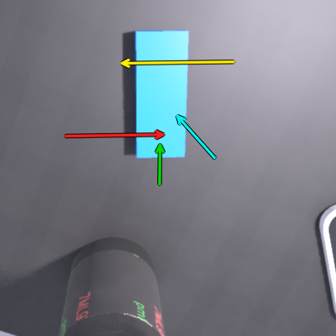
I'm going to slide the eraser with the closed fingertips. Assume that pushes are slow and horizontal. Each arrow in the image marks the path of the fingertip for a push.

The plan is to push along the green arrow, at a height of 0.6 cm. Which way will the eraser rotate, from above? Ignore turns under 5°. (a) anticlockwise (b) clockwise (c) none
c

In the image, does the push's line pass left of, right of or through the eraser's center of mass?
Through it

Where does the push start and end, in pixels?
From (159, 184) to (160, 145)
